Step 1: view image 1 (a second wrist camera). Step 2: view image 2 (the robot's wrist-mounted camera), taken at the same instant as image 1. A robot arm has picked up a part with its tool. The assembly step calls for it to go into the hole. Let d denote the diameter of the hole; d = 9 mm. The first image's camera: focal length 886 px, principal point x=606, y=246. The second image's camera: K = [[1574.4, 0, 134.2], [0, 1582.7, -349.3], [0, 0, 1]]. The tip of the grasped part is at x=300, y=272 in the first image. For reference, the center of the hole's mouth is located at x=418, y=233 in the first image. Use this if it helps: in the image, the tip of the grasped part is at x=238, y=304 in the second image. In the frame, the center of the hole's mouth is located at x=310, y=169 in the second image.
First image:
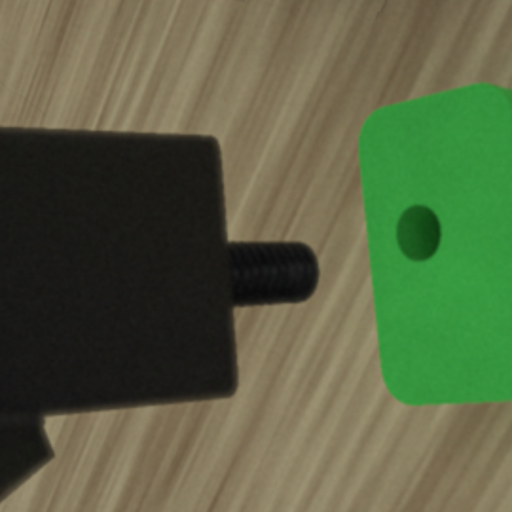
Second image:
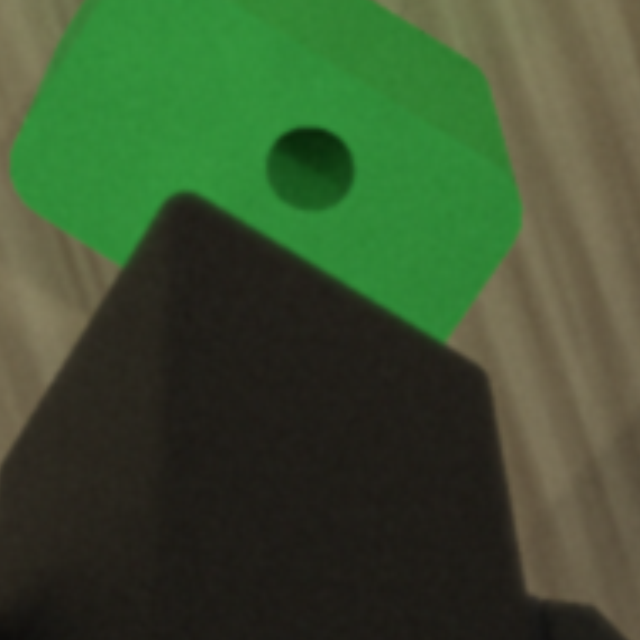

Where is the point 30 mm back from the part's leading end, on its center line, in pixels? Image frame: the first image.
x=49, y=280
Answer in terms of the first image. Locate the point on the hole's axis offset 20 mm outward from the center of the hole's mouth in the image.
x=322, y=233
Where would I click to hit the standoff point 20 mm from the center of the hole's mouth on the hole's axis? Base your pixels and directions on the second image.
x=309, y=270
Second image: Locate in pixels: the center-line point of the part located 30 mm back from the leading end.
x=242, y=525
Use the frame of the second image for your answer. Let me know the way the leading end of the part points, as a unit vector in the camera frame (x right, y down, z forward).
[0.06, -0.07, 1.00]
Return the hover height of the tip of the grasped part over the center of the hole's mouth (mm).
27.0 mm
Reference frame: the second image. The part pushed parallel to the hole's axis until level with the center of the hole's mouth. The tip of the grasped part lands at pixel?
x=251, y=162
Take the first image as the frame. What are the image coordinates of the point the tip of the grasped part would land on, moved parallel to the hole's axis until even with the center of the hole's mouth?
x=435, y=264
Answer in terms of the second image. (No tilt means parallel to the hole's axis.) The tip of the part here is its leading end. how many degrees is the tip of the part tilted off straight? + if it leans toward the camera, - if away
-3.1°
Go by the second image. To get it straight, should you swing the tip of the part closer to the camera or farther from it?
closer
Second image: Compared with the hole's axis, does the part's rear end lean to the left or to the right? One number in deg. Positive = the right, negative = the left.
3.2
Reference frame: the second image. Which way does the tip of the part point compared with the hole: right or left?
Left
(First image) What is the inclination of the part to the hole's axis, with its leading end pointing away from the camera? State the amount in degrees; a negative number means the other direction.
-4.4
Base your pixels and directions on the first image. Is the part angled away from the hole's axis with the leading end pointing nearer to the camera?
yes
